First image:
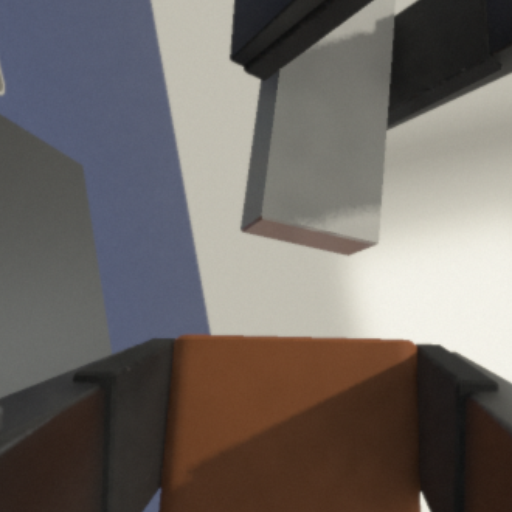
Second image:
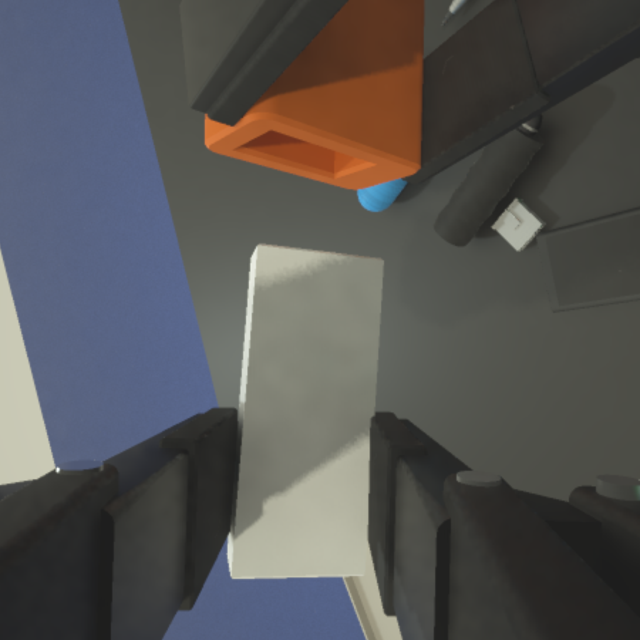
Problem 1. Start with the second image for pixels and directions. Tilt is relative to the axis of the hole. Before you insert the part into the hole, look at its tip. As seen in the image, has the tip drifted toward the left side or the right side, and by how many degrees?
The right side, 2 degrees
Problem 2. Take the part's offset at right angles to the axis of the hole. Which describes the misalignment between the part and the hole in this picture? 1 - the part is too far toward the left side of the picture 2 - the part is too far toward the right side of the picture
2
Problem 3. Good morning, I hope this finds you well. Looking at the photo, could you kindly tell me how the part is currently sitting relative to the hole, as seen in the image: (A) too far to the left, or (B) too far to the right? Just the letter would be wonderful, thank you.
B
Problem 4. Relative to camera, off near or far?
Near
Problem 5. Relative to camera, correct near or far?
Far
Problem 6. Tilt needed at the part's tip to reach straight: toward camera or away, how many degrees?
Toward, 3°
